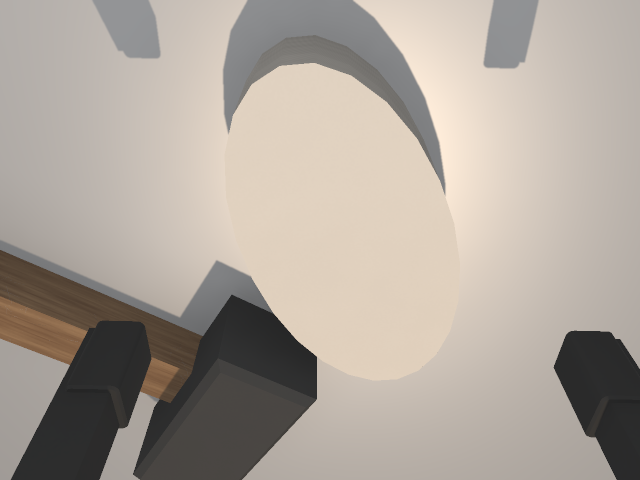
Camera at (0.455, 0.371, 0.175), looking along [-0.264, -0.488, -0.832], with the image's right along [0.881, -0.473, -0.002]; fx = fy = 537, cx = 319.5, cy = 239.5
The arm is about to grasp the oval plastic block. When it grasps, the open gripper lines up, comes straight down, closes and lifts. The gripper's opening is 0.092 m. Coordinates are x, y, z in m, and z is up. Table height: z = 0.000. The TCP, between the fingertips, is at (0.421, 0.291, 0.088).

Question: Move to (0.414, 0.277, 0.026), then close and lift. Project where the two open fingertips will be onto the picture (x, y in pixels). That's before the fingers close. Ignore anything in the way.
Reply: (209, 243) and (481, 249)

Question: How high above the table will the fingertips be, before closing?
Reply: 0.026 m

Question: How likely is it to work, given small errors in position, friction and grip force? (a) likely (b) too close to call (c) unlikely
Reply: a

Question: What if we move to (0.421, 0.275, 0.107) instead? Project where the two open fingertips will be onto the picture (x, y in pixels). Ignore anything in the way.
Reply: (174, 452) and (609, 460)

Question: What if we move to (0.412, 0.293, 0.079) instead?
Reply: (122, 322) and (503, 330)
